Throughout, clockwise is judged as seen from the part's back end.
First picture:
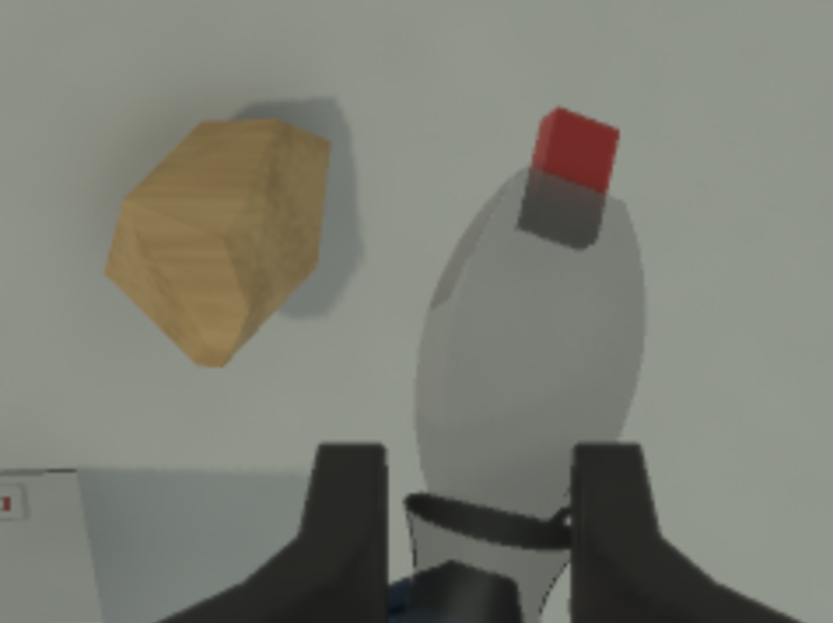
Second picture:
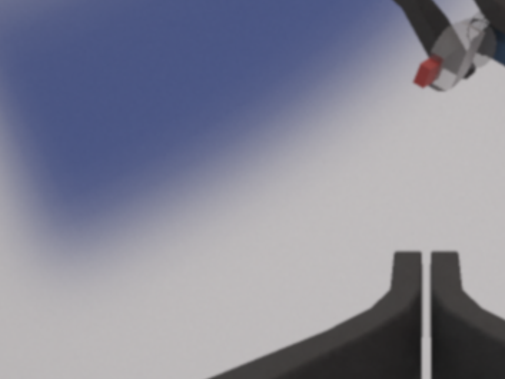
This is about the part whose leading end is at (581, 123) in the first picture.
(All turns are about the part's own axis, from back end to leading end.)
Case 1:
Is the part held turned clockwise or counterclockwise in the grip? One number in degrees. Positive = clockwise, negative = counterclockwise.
+22.6
